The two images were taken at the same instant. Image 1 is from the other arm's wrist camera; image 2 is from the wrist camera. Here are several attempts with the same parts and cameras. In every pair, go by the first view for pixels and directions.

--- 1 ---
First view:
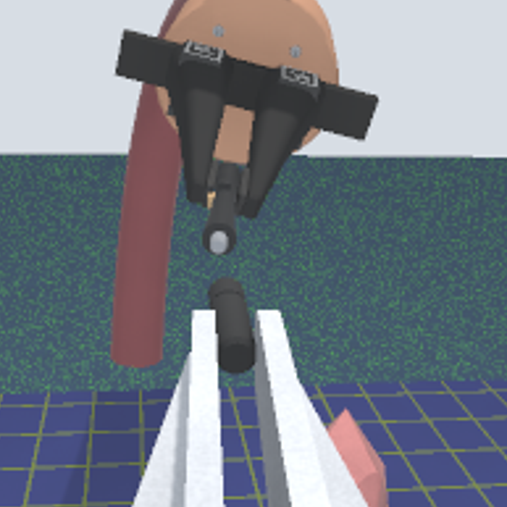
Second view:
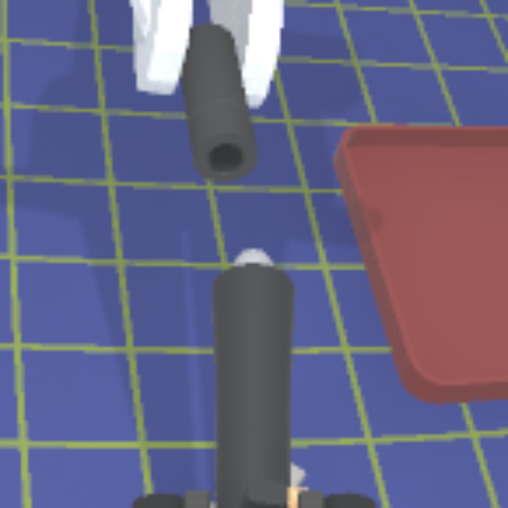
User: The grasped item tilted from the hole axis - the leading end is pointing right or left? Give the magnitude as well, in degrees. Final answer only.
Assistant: Left, 7°

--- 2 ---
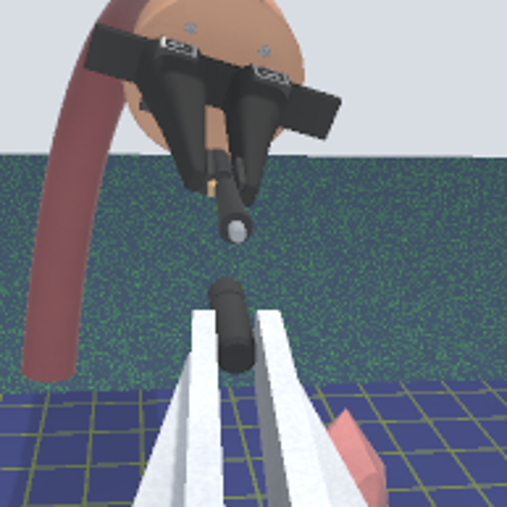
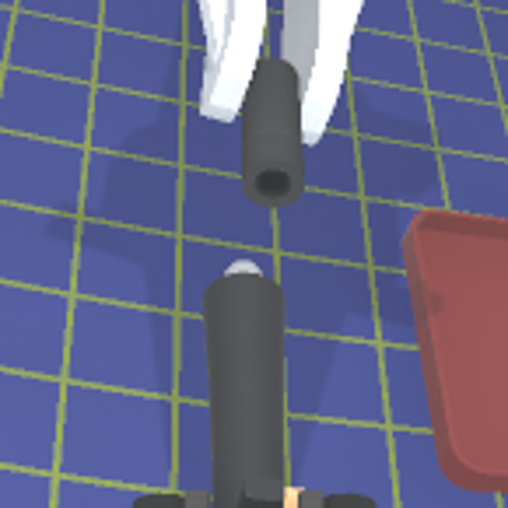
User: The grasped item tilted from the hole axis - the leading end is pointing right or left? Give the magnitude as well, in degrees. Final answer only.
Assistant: Right, 1°
